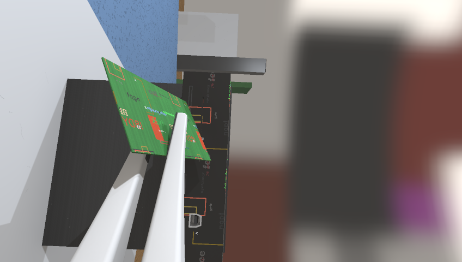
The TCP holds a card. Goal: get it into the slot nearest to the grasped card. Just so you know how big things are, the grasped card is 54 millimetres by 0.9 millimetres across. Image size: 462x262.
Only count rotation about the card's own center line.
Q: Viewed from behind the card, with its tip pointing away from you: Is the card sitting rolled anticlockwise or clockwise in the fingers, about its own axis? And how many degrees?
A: anticlockwise, 28°

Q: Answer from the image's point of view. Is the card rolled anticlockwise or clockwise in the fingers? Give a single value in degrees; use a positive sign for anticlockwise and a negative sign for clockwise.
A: +28
